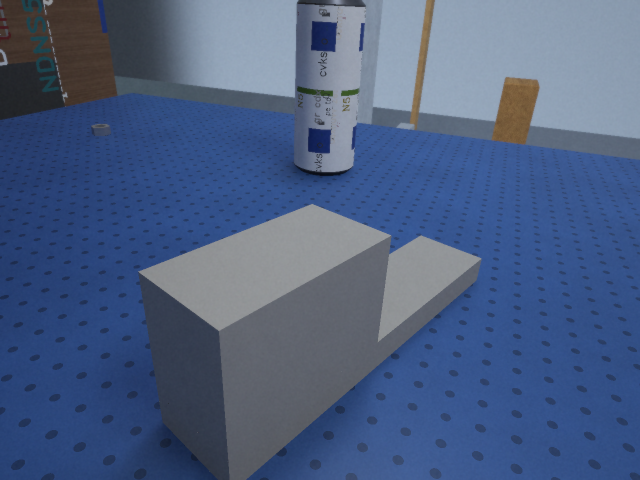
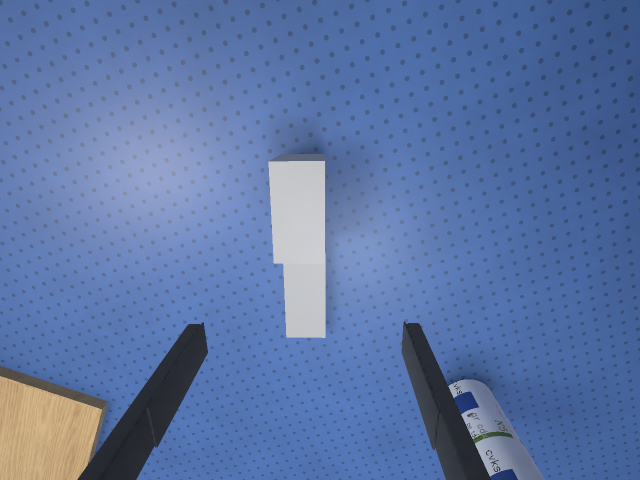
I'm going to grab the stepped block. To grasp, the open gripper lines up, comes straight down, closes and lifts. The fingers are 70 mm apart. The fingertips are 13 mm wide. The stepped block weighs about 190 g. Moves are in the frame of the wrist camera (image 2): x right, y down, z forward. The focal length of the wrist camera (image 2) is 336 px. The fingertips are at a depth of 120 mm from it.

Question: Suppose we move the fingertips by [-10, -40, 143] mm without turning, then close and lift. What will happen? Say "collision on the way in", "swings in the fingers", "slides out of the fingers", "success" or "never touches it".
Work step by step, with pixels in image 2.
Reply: Open fingertips: [255, 234] and [344, 233]
Their height above the table: 36 mm
Way in: clear.
The fingers overlap it by 25 mm from their tips.
Width at the pads: 36 mm
Once gripped, the pads press on it head-on.
Weight: about 190 g
Center of mass: [302, 227], 2 mm horizontally from the middle of where it's gripped
The pads can hold that.
Answer: success

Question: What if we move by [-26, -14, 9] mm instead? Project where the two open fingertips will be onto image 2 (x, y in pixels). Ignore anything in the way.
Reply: [146, 295] and [328, 294]

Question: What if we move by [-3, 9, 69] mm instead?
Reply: [242, 317] and [366, 316]

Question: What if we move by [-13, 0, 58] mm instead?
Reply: [218, 305] and [350, 305]

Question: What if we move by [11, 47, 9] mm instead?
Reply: [242, 451] and [425, 453]
